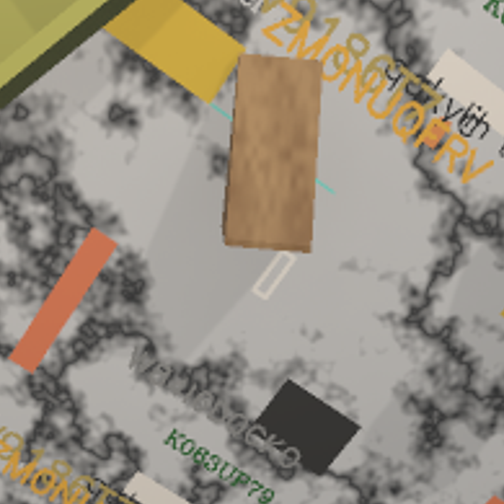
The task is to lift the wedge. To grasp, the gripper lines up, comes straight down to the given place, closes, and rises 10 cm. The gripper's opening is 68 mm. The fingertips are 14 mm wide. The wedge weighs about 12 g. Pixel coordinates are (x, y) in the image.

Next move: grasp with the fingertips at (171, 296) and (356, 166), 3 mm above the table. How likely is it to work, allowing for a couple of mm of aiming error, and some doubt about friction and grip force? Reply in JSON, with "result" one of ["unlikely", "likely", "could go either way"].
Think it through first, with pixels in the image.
Way in: clear.
The fingers overlap it by 26 mm from their tips.
They meet a corner or a slope.
That's too steep for friction to hold.
Answer: {"result": "unlikely"}
